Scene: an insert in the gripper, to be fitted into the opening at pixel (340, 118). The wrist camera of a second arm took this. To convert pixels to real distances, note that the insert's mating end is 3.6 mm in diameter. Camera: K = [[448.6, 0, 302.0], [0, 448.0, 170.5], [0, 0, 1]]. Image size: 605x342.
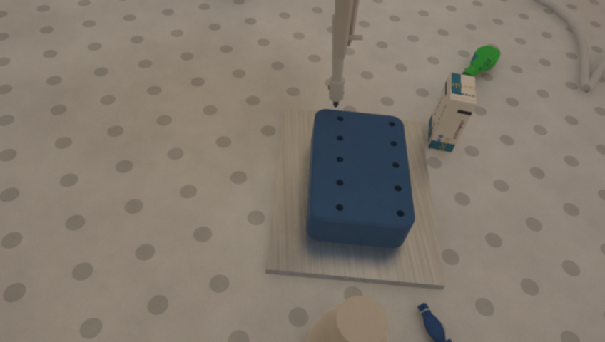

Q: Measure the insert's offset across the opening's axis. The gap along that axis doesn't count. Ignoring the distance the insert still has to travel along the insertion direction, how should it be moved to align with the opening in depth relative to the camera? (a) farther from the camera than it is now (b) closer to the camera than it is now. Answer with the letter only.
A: b

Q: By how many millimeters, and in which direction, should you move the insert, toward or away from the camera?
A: 5 mm toward the camera

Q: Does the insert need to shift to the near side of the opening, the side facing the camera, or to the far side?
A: near

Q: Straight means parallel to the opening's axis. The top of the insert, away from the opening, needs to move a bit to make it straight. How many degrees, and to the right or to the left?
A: 6° to the right

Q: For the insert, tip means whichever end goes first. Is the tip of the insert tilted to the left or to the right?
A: The tip is tilted to the right.

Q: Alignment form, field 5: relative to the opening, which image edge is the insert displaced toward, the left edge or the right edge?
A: Left edge

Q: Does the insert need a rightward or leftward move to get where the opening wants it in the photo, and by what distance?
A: Rightward, 4 mm

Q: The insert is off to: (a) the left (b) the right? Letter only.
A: a
